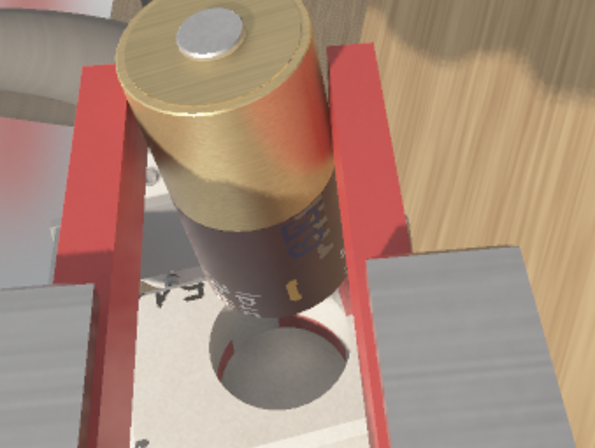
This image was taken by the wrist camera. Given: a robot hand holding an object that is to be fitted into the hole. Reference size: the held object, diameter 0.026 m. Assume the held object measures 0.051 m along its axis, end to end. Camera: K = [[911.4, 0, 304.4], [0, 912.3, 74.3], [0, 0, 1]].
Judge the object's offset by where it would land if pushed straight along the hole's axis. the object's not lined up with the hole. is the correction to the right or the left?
to the left

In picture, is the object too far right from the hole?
Yes

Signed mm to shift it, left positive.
1.9 mm

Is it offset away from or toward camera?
Away

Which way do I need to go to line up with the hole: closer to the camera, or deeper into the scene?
Closer to the camera.

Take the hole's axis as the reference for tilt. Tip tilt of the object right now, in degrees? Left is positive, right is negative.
-6°

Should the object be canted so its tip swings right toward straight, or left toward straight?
Left
